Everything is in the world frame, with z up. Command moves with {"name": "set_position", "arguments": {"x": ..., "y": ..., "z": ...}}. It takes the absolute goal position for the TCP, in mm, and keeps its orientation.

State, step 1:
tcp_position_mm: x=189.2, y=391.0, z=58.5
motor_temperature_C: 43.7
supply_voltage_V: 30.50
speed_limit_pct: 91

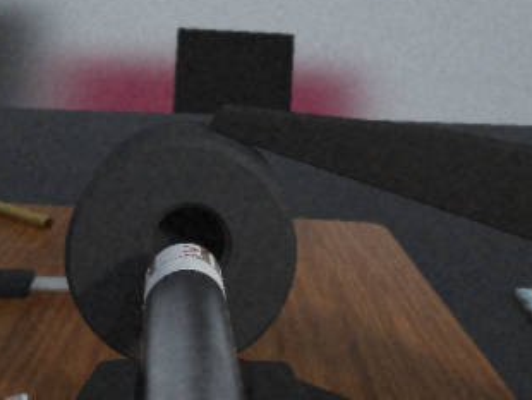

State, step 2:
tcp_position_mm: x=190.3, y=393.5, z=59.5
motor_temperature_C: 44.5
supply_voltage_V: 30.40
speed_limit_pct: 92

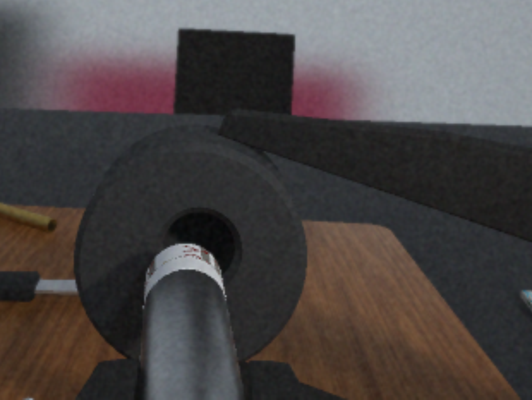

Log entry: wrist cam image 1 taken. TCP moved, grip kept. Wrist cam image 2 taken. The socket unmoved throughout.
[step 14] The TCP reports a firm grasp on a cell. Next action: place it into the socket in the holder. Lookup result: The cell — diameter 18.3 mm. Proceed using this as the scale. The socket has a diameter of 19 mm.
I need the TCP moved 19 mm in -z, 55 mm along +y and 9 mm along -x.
{"name": "set_position", "arguments": {"x": 181.3, "y": 448.5, "z": 40.5}}
